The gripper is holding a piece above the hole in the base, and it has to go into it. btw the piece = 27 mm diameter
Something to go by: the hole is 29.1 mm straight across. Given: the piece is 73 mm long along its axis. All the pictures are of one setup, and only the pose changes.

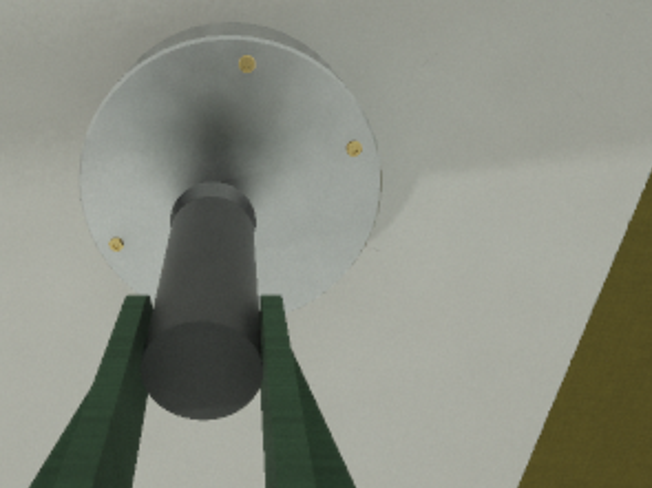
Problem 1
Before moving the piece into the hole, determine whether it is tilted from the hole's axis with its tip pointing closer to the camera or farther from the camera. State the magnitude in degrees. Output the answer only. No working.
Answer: 0°
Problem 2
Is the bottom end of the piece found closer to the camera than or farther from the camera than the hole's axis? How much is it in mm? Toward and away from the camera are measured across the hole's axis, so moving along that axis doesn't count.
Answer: 0.0 mm
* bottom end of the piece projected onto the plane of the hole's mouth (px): (213, 222)

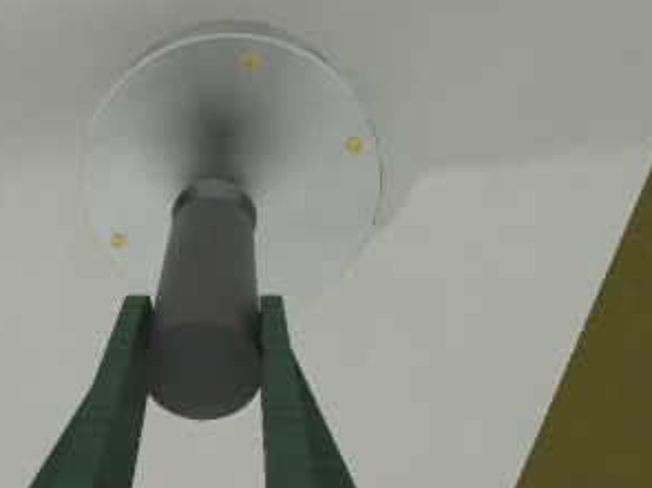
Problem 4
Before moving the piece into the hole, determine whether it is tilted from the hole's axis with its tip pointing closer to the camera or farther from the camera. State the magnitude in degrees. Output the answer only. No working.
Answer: 0°
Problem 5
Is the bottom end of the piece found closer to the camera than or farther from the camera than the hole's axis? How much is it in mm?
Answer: 0.5 mm farther
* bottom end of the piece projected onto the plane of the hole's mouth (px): (213, 221)

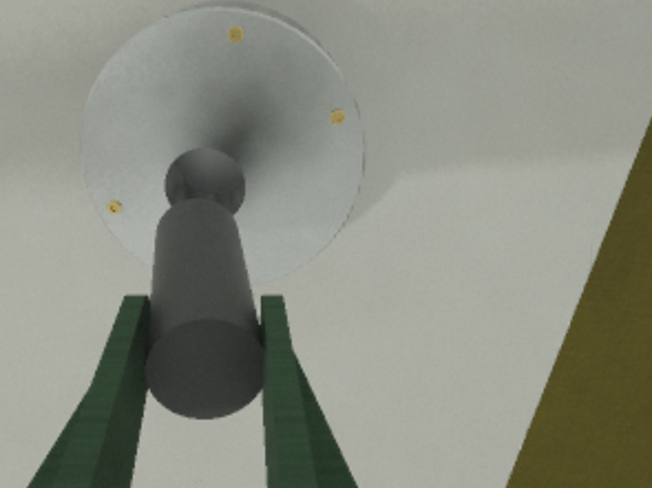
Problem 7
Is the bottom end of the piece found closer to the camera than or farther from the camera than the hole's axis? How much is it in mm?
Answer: 7.1 mm farther
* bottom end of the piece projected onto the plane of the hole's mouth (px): (205, 207)

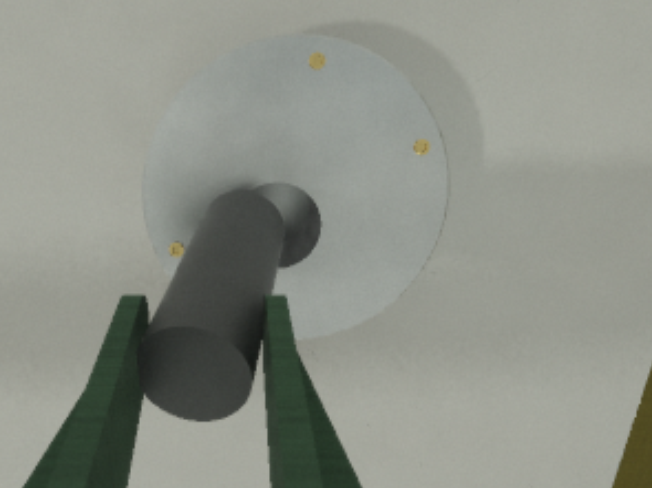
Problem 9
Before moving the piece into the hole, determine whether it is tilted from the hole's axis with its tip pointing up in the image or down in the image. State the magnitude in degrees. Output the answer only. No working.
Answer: 13° up
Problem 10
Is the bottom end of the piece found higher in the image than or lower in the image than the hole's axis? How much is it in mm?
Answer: 0.4 mm higher
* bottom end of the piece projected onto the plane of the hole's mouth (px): (242, 225)

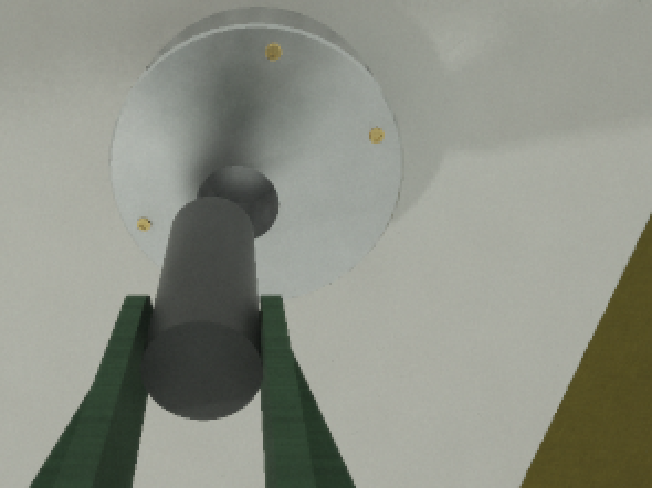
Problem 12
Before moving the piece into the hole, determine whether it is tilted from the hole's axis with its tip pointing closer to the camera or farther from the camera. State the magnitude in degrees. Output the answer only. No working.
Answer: 3° farther
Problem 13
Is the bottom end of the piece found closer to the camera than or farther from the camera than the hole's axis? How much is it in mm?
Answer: 2.5 mm farther
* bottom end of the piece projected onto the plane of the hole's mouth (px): (216, 209)

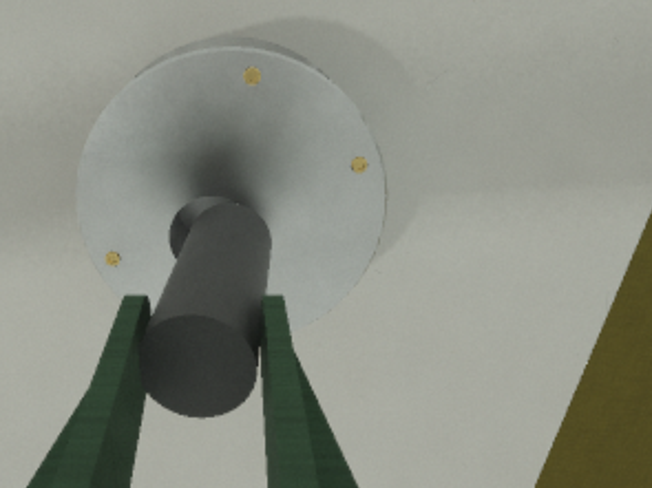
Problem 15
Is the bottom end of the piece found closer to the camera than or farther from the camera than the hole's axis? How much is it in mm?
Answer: 0.0 mm
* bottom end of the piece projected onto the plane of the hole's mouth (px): (230, 239)

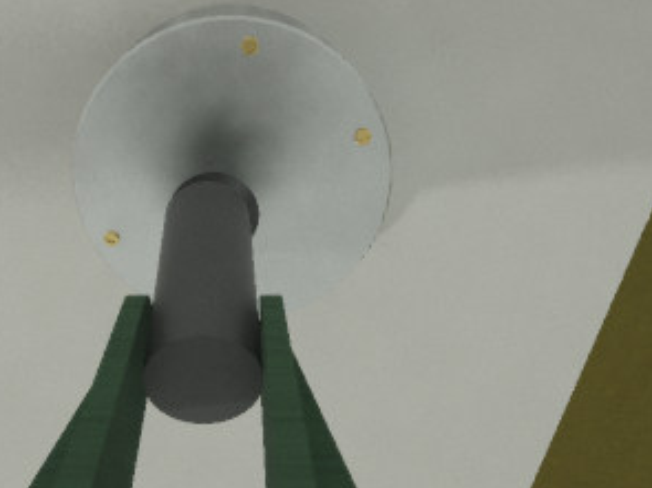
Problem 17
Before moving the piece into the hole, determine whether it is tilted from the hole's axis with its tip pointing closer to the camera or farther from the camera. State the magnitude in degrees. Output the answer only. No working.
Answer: 6° closer
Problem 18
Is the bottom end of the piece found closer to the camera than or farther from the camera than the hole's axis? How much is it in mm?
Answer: 0.8 mm farther
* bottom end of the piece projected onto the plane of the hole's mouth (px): (207, 217)

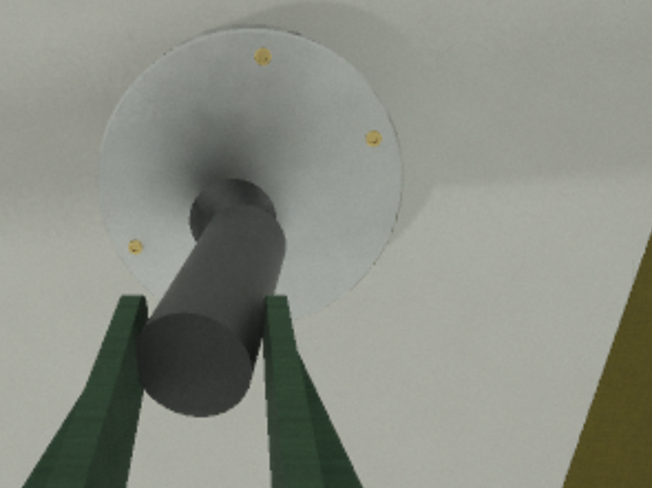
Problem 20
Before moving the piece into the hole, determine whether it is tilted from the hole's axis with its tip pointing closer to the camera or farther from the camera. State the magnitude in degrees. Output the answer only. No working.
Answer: 0°
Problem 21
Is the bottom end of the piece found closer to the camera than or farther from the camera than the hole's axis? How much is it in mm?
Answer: 5.0 mm farther
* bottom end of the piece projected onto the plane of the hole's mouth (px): (244, 235)
